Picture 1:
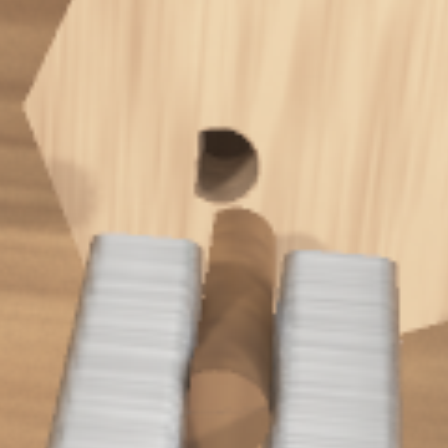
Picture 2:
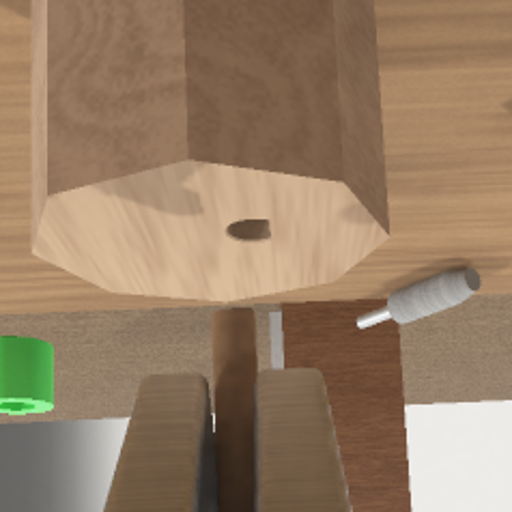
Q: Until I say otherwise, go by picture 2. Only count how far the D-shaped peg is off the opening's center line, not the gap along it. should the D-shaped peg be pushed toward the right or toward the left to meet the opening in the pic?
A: toward the right

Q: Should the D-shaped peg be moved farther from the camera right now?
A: Yes

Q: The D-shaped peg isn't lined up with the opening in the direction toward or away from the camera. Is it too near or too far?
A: Too near
